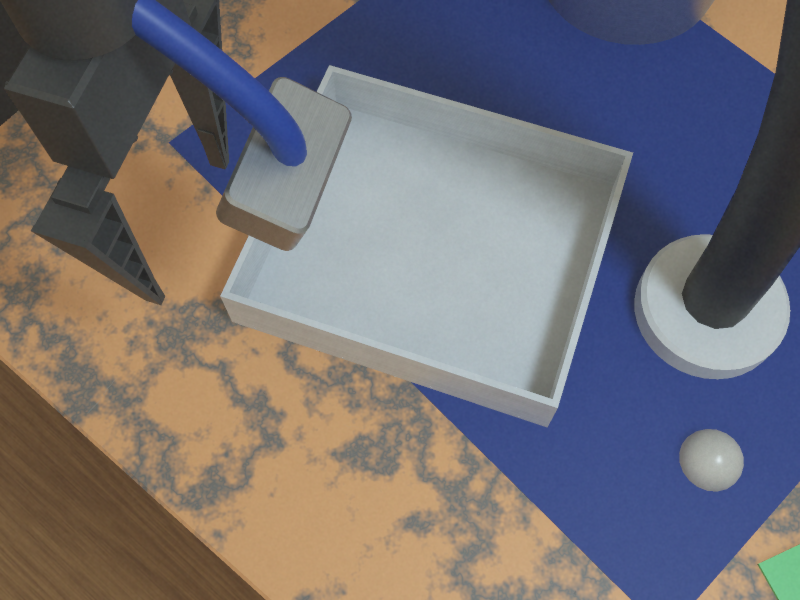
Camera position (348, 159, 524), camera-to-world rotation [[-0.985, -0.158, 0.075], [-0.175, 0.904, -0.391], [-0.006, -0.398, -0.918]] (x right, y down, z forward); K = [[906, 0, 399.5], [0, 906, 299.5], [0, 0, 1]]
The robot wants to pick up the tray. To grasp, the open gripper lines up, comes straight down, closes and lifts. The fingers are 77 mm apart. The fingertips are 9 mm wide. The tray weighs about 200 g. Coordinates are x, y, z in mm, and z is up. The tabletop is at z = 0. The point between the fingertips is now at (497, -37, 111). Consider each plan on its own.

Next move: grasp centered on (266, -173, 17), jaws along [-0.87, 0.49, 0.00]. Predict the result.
It slips out as the fingers close.

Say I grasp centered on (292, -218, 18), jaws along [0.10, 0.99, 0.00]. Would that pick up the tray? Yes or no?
No

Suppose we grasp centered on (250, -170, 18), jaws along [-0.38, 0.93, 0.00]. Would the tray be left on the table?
Yes
